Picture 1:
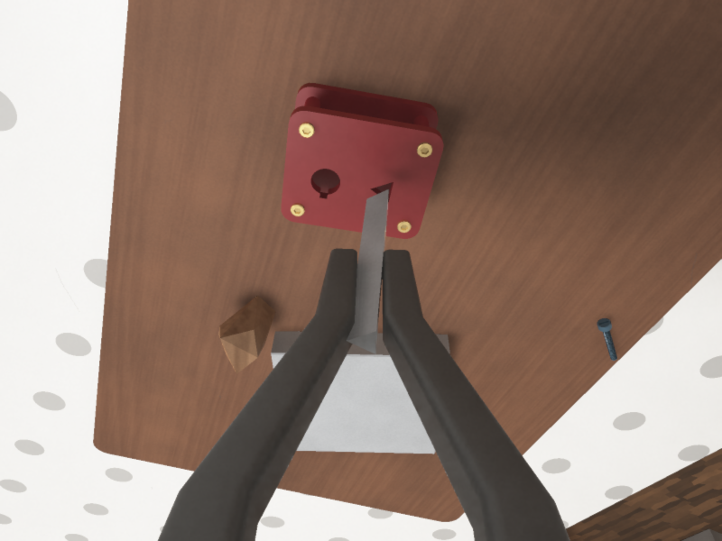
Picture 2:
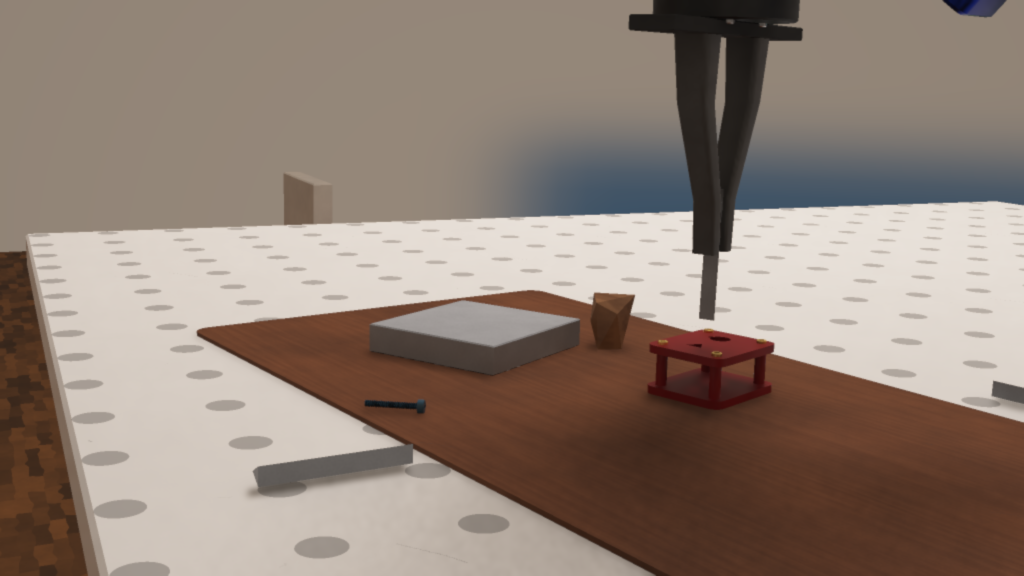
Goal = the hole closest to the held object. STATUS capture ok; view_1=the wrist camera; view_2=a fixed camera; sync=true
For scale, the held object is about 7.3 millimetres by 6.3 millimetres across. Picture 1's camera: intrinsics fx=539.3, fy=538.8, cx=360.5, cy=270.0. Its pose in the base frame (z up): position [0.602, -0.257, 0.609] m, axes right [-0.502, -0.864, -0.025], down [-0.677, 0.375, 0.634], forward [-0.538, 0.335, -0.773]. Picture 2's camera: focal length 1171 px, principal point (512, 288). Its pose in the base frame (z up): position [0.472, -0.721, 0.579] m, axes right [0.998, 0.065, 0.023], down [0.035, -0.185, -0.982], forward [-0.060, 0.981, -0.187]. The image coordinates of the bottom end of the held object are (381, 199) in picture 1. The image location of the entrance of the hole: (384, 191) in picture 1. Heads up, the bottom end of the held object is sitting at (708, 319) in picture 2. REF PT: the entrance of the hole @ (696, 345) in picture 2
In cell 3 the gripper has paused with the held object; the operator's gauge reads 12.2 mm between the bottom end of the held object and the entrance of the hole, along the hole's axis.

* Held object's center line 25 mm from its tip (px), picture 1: (375, 251)
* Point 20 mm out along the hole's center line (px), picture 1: (384, 227)
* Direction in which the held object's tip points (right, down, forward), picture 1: [0.08, -0.64, 0.76]
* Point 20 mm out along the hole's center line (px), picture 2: (698, 300)
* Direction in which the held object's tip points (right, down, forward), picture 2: [-0.05, 0.99, 0.13]
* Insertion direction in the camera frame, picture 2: [-0.02, 0.98, 0.19]
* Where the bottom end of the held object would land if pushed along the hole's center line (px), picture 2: (706, 346)
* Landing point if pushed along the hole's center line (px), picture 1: (380, 178)
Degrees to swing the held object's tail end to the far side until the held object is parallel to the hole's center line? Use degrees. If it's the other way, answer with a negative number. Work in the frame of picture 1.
0
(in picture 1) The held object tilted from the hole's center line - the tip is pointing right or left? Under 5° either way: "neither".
neither
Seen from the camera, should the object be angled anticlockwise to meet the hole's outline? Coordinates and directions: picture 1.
No
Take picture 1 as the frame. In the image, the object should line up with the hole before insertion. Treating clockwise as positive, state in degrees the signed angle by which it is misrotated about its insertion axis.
-9°
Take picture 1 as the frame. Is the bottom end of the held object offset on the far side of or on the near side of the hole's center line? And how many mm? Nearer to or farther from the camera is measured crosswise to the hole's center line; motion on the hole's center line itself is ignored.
4.5 mm to the near side
